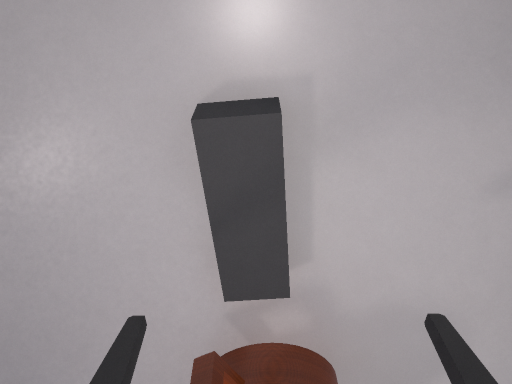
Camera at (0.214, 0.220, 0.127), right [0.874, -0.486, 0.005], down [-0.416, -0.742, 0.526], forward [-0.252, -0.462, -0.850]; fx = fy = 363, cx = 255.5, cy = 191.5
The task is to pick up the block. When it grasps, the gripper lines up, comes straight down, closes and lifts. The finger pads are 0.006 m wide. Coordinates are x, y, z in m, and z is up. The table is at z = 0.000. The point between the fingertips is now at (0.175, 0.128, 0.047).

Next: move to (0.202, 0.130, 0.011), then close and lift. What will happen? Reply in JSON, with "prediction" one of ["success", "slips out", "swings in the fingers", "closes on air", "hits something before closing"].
{"prediction": "hits something before closing"}

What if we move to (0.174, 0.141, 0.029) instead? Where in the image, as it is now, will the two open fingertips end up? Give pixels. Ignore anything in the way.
(134, 260) and (395, 258)
